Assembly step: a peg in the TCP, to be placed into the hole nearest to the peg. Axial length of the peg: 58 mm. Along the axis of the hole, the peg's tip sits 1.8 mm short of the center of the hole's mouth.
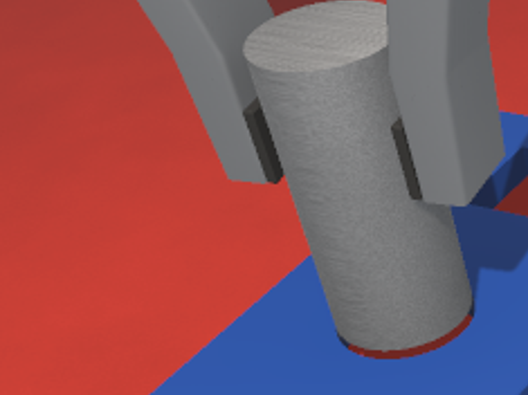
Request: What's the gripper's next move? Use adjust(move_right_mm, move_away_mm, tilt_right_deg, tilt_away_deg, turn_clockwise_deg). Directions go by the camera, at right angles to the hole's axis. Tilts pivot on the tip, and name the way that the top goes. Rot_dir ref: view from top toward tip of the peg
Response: adjust(0.0, 0.0, 1, 0, 0)
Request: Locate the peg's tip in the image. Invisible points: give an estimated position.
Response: [404, 308]
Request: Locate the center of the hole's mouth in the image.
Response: [406, 316]
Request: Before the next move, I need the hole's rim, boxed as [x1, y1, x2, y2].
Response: [336, 276, 475, 359]
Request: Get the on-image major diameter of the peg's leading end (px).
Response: 139
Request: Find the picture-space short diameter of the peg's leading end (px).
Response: 76
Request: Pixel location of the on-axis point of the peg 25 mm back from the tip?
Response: [372, 199]
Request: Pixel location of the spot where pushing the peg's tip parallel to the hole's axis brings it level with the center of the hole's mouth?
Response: [406, 316]
